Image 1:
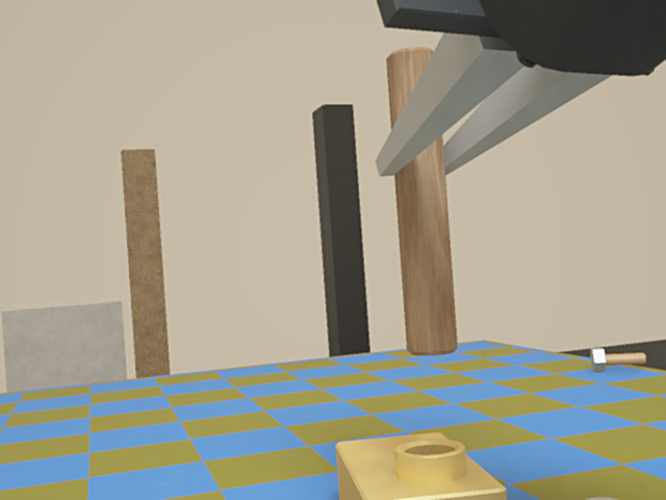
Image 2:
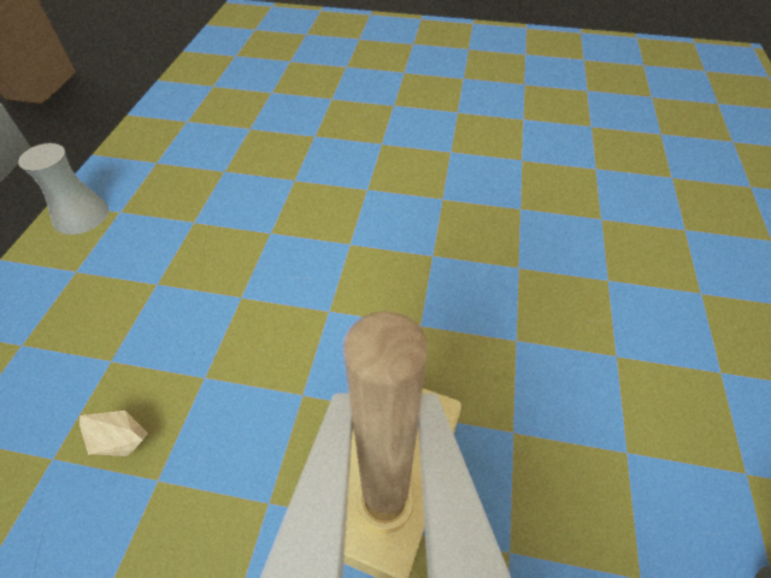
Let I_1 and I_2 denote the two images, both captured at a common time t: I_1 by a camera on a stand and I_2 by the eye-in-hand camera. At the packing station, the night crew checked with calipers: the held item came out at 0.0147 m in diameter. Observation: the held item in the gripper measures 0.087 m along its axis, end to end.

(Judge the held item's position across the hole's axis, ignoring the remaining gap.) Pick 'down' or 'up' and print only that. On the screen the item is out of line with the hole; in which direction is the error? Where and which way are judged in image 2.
down
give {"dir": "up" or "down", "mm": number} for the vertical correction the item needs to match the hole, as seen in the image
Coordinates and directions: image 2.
{"dir": "up", "mm": 4.8}
